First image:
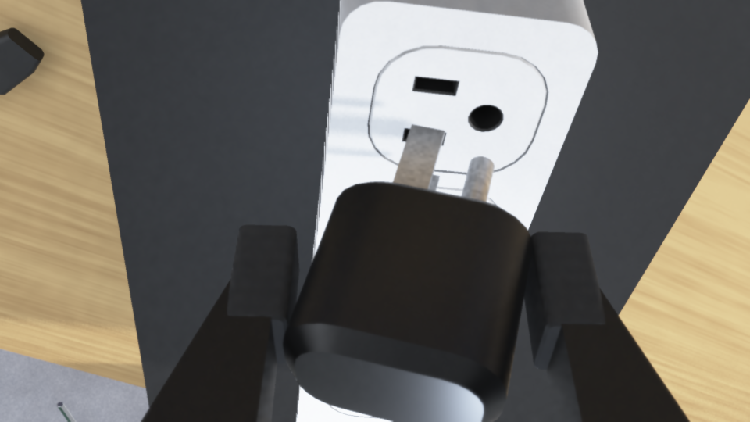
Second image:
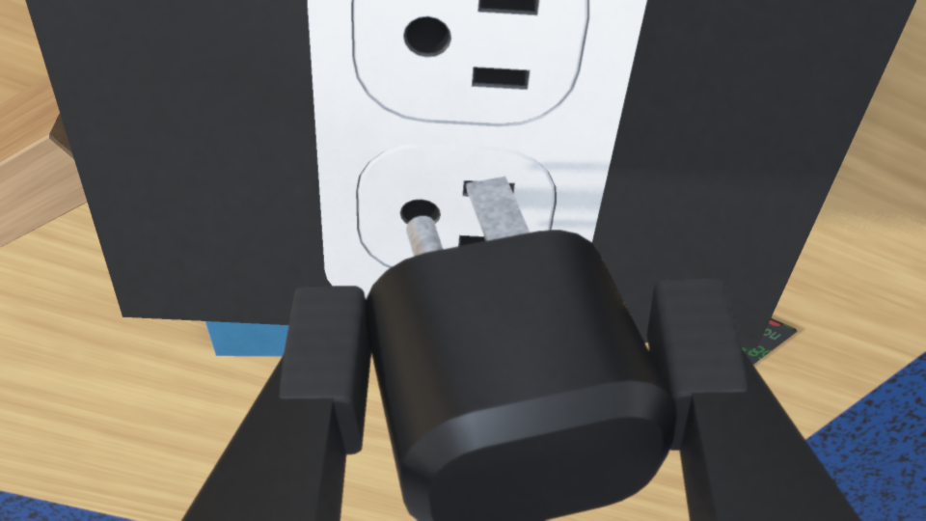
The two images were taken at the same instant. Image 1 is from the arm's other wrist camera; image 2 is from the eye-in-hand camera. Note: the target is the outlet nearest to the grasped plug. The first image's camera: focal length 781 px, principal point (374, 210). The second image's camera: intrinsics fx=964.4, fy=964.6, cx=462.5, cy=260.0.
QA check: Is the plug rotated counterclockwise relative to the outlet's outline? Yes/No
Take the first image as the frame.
Yes
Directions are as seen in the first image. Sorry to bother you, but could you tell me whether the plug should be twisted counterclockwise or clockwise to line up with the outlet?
Clockwise
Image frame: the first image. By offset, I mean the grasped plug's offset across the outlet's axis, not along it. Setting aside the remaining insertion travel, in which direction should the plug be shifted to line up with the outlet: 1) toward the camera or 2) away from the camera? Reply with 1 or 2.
1
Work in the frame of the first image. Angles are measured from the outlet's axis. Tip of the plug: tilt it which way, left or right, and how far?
14.4° to the left
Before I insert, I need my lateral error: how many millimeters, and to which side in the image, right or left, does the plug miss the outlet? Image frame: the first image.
1.3 mm, left
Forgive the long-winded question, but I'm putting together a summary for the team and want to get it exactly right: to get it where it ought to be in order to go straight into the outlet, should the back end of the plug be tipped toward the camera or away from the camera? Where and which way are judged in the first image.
Toward
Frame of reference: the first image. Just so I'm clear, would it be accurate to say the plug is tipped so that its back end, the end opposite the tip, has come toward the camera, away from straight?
No
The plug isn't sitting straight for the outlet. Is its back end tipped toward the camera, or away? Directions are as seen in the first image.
Away
